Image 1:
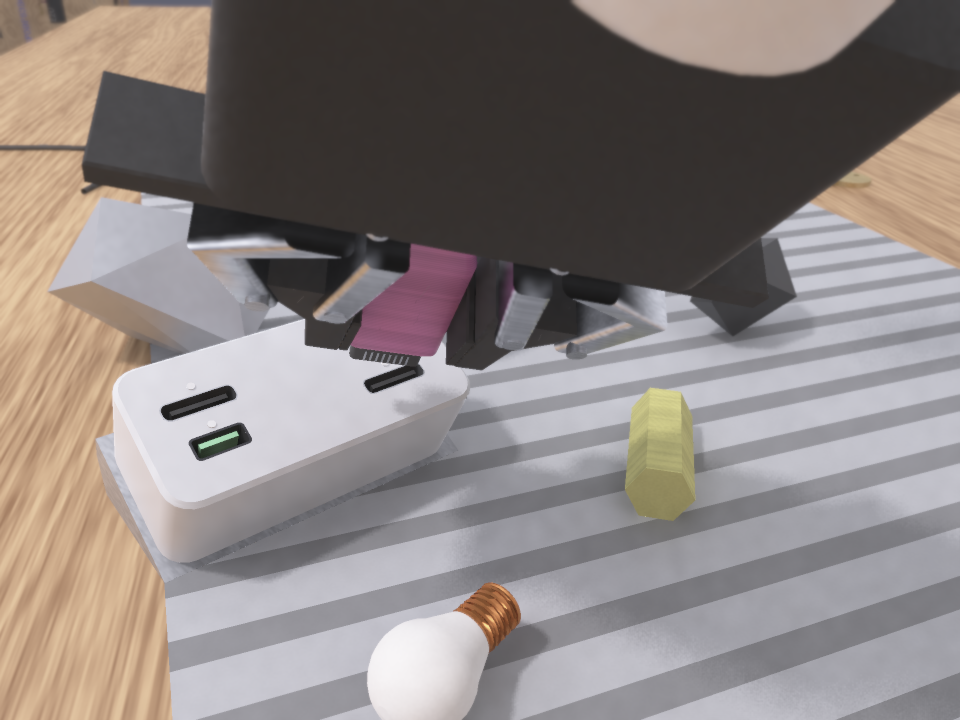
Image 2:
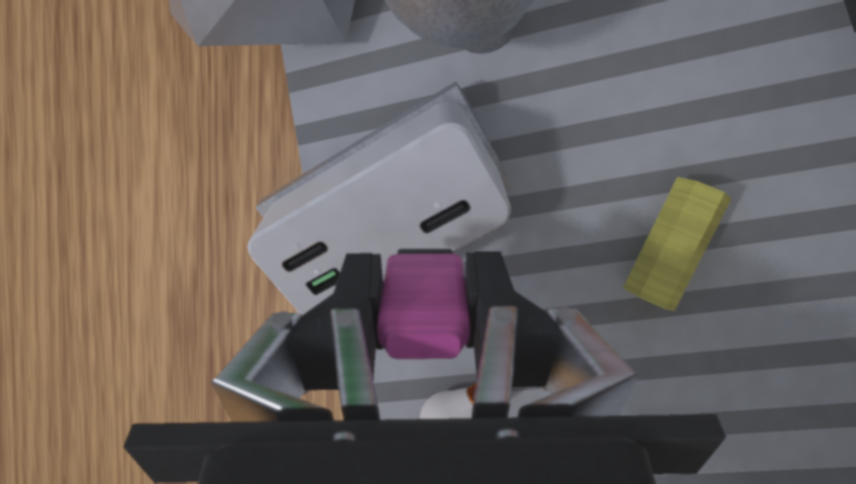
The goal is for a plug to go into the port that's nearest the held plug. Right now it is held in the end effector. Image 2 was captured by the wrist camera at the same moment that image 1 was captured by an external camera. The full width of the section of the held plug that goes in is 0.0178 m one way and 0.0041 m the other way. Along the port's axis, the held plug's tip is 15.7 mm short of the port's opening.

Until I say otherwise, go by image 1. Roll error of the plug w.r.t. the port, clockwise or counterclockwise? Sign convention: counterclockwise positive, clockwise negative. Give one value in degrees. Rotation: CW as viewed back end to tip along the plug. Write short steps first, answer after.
Across its tip, its midline runs from (349, 352) to (417, 361)
Matched to the port, that would run from (353, 367) to (412, 346)
So it's rolled about 31° clockwise
Answer: -31
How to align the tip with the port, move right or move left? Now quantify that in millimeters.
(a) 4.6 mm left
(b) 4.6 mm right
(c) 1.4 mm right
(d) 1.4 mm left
b
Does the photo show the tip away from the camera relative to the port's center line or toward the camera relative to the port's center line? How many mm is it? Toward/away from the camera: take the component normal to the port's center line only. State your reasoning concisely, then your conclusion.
Image 1: tip at (383, 356), port at (394, 377)
Image 2: tip at (424, 253), port at (444, 216)
Let g be the gap along the axis, d the offset away from image 1's camera, and s the offset to the right in image 1
s ≈ -4.6 mm
In image 1 it looks 3.8 mm out along the axis: 0.62 g + 0.78 d + 0.01 s = 3.8
In image 2 it looks 11.4 mm out along the axis: 0.42 g - 0.84 d + 0.34 s = 11.4
Solving: g = 15.7 mm, d = -7.6 mm
Answer: Toward, 7.6 mm
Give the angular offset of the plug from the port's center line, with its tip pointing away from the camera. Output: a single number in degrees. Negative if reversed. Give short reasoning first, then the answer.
If it were straight, the plug would be seen about 40° from end-on
It's seen about 39° from end-on
Its back end leans 40 - 39 = 1° toward the camera, so its tip points away from the camera
Answer: +1
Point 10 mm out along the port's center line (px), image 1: (403, 355)
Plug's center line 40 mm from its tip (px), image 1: (425, 249)
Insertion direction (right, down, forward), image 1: [-0.32, 0.59, 0.74]
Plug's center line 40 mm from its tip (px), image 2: (423, 331)
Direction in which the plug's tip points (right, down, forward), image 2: [0.00, -0.47, 0.88]
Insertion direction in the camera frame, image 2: [0.00, -0.46, 0.89]
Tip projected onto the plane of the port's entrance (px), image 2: (425, 232)
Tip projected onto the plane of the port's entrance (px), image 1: (370, 391)
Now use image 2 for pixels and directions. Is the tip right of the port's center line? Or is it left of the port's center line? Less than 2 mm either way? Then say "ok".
Left
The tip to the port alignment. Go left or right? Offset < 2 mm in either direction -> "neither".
Right
